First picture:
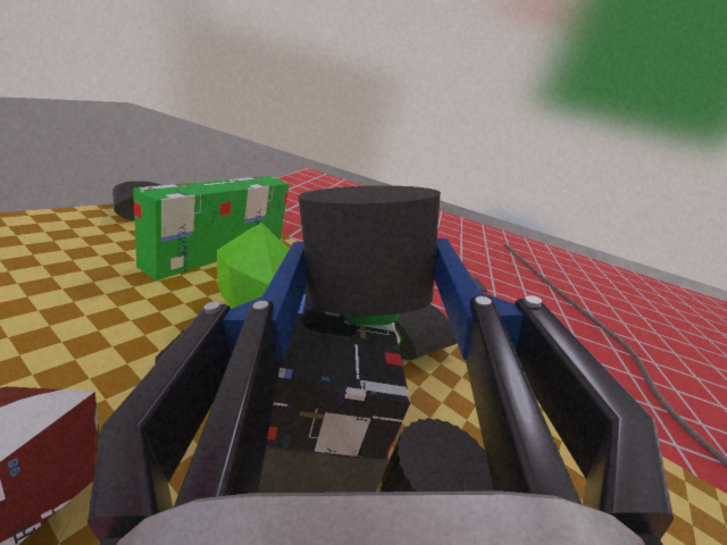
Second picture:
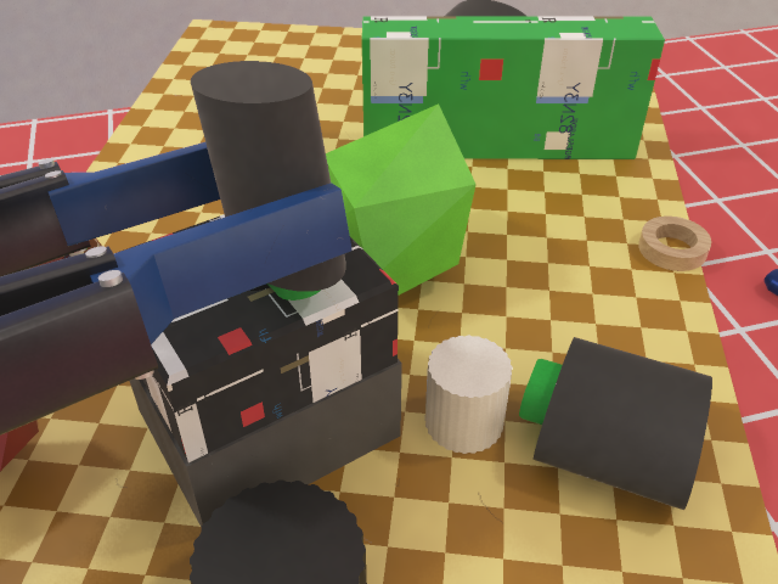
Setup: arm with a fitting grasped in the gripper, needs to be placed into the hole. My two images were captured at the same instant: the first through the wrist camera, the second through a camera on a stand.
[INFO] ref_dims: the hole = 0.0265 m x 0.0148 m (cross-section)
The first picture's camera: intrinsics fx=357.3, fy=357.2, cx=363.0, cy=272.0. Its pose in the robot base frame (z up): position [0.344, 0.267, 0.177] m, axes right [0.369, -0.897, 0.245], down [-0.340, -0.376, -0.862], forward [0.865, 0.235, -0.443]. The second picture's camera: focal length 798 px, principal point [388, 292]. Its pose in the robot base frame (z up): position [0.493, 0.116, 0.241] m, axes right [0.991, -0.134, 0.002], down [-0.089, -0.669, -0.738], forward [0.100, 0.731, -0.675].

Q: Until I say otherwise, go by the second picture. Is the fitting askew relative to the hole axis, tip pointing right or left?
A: Right
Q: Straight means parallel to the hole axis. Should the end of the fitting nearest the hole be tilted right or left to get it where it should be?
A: left
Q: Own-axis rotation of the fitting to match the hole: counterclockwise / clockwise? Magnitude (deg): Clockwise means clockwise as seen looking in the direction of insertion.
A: Counterclockwise, 3°
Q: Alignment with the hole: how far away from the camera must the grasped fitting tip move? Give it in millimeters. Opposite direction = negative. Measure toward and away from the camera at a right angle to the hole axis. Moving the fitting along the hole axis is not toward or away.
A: 15.8
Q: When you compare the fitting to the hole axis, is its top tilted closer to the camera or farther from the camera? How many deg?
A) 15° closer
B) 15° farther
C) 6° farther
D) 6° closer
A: B
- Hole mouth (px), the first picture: [330, 322]
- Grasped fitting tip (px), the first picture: [371, 316]
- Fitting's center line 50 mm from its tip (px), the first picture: [369, 218]
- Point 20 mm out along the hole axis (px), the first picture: [339, 286]
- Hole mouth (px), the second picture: [249, 262]
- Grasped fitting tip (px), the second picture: [293, 281]
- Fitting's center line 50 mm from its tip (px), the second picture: [256, 118]
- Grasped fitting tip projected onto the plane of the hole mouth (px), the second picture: [294, 290]
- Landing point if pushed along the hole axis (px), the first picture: [369, 322]
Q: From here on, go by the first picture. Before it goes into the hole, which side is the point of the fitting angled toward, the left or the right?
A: It's angled toward the right.
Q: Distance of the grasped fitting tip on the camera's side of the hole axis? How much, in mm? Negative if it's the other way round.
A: -8.9
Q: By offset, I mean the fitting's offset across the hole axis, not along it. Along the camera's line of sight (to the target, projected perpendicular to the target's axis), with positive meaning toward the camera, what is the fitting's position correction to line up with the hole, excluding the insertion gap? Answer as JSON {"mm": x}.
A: {"mm": 8.9}
